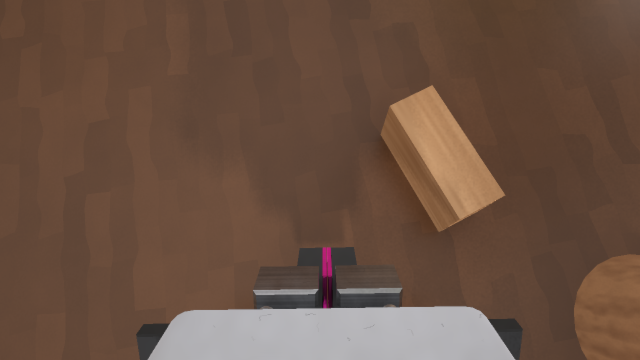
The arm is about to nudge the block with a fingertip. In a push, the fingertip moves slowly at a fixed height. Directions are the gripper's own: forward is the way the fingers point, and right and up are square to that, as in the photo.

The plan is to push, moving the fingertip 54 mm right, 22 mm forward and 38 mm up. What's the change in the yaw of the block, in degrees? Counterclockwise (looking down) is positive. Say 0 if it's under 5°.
47
